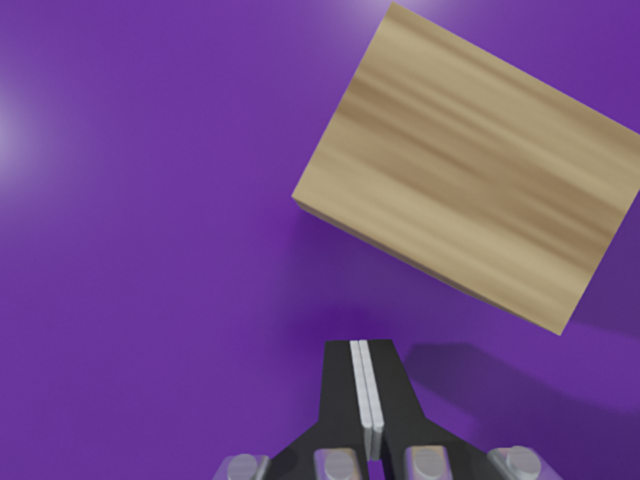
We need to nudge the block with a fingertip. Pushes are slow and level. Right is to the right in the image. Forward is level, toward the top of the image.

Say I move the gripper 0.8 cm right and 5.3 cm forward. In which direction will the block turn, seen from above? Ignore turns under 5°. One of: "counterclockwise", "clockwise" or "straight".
clockwise

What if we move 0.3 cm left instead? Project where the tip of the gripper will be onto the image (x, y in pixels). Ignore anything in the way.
[345, 356]

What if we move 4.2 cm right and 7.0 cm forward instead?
[529, 71]
